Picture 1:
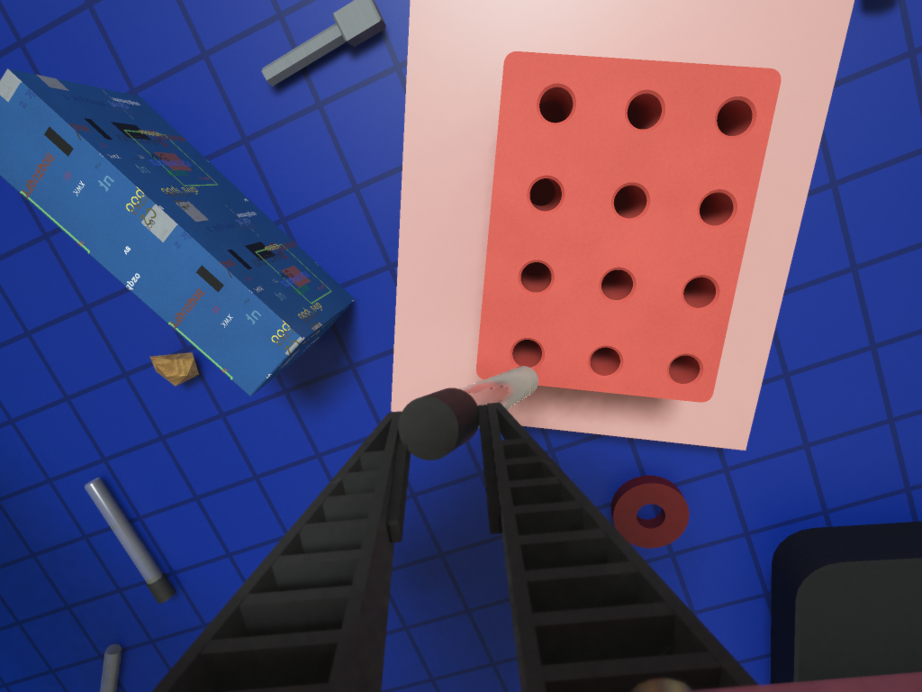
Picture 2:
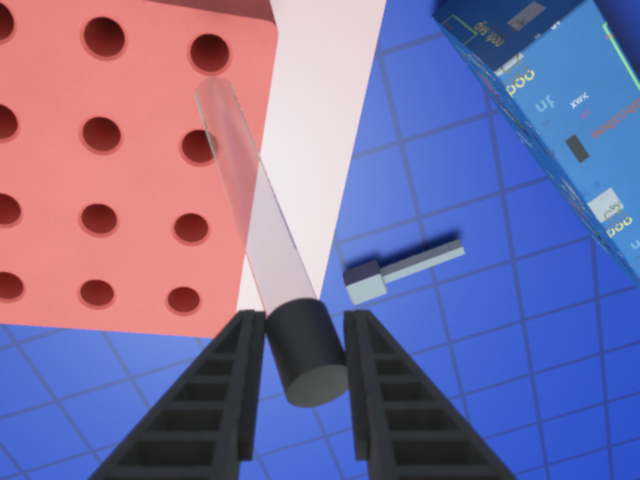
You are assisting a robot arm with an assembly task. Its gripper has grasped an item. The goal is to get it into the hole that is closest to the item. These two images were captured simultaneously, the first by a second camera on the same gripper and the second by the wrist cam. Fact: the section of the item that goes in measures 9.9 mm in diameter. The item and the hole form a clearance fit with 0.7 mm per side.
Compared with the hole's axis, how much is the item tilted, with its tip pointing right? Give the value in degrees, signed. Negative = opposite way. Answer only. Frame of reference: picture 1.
11
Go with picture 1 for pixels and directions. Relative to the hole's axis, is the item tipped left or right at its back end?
left
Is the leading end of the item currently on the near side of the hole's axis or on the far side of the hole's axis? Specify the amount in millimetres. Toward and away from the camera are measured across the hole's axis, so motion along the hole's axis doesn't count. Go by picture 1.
near side, 0.8 mm
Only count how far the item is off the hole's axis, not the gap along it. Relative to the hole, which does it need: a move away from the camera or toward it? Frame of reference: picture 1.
away
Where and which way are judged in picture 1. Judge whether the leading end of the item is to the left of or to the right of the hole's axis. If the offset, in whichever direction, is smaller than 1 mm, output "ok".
left
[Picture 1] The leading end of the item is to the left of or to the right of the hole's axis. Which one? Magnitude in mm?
left, 1.5 mm
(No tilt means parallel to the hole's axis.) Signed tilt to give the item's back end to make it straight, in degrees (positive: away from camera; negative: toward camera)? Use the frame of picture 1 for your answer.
+14°
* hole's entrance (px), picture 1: [527, 354]
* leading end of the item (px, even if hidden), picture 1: [524, 380]
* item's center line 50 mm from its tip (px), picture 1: [484, 400]
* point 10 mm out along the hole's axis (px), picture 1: [527, 362]
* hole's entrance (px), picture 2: [209, 53]
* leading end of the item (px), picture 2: [213, 92]
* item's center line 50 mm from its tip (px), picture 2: [262, 226]
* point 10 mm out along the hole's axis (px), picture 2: [209, 63]
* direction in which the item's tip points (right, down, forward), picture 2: [-0.30, -0.69, 0.66]
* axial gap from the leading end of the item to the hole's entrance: 31.7 mm
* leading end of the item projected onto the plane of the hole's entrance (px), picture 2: [215, 56]
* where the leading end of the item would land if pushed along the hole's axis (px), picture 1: [523, 352]
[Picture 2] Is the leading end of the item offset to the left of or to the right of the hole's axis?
right
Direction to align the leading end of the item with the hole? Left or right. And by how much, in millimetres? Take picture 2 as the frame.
left, 1.6 mm
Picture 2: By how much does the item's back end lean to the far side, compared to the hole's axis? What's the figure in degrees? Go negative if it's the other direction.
13
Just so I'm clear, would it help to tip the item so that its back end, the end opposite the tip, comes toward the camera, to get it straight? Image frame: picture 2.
Yes
